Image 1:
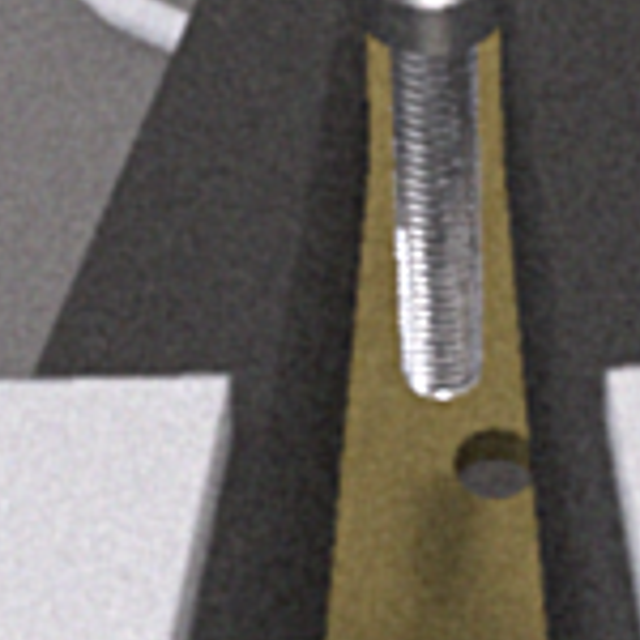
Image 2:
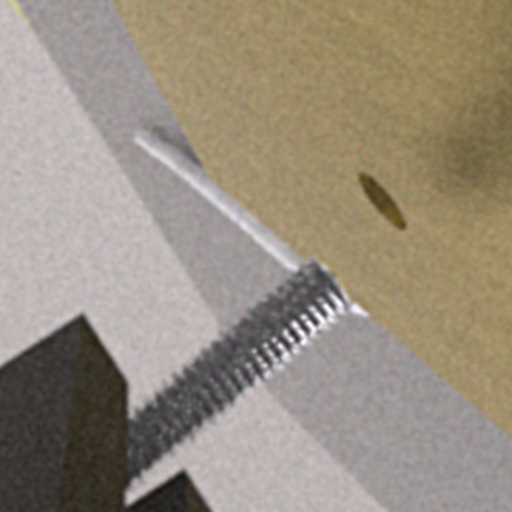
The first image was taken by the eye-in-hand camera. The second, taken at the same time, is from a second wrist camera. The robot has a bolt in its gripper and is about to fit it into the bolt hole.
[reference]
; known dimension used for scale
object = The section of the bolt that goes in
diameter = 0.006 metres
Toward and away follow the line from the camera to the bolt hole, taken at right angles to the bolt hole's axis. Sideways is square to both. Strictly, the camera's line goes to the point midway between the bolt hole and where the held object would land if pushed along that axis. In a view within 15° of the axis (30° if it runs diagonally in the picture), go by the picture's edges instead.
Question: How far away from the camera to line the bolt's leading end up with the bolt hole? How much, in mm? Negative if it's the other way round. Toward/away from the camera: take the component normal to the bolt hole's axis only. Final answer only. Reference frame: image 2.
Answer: -3.6
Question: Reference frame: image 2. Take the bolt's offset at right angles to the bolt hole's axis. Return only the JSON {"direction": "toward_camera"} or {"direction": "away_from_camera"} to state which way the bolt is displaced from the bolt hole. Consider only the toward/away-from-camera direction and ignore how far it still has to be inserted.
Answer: {"direction": "away_from_camera"}
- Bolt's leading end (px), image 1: (442, 368)
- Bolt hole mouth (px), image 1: (495, 462)
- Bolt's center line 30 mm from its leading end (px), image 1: (433, 41)
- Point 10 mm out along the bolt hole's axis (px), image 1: (494, 367)
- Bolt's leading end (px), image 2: (332, 280)
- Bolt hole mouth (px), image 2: (381, 200)
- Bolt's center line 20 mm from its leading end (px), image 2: (159, 426)
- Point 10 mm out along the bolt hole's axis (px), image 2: (299, 269)
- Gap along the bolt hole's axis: 7.4 mm
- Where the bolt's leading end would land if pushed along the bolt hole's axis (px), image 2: (392, 230)
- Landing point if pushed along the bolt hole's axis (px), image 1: (444, 437)
